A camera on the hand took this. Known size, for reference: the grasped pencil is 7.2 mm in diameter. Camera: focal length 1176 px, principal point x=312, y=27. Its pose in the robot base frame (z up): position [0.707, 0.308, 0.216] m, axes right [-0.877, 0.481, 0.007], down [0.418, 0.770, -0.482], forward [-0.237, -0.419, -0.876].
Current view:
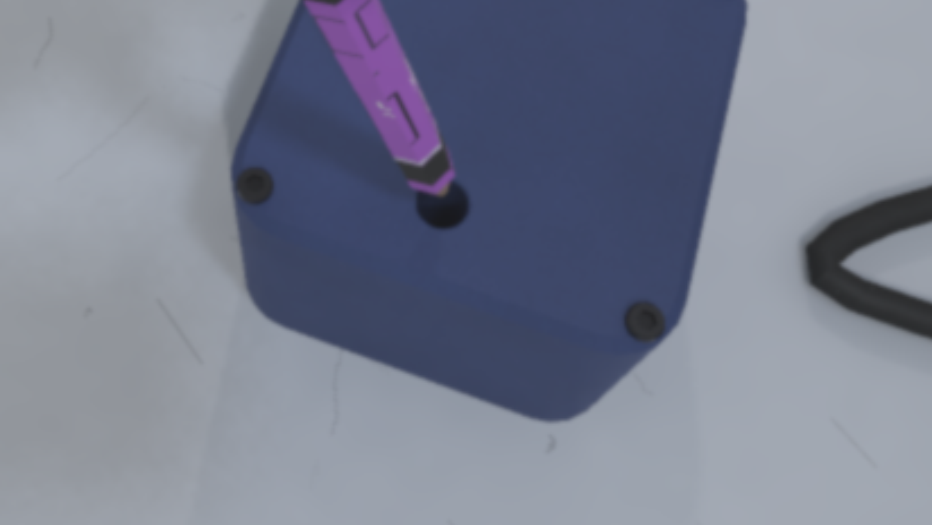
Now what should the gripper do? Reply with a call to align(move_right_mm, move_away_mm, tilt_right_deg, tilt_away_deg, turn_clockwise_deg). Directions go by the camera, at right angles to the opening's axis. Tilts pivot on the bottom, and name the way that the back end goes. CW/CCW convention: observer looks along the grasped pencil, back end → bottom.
align(0.3, -0.8, 15, 6, 0)

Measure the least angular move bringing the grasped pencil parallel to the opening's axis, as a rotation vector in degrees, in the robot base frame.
[-7, -14, 0]

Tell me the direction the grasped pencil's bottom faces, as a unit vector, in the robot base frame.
[-0.25, 0.12, -0.96]

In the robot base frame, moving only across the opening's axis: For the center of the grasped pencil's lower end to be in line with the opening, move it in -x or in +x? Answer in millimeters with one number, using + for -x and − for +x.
0
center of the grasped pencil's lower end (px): x=442, y=194
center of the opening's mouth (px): x=442, y=202
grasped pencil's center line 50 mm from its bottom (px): x=364, y=42
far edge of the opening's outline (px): x=449, y=179
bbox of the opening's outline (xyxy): [416, 177, 468, 227]
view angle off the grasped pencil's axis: 21.7°
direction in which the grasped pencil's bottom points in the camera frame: [0.27, 0.45, 0.85]
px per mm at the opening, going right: 6.9
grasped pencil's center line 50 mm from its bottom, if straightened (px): x=491, y=29
